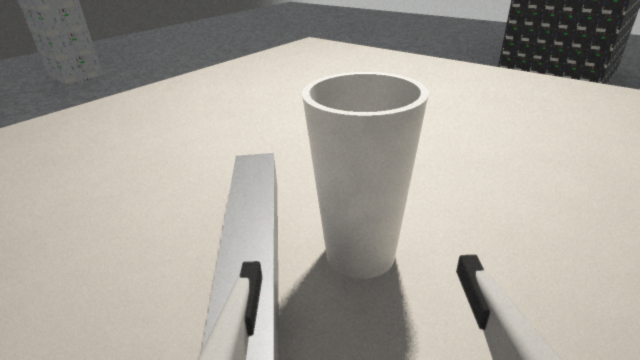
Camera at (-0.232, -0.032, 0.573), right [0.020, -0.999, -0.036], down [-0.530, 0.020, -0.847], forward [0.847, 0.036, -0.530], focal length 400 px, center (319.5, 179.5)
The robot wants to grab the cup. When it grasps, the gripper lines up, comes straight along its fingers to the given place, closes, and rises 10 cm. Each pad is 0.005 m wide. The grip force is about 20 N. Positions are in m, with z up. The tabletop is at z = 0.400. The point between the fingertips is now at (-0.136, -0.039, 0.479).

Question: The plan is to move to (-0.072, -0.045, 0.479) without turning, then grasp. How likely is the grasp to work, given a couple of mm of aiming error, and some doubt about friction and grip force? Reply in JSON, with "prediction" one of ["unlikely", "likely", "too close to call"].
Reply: {"prediction": "unlikely"}

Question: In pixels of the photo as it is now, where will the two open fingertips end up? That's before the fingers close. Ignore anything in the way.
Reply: (294, 169) and (432, 164)
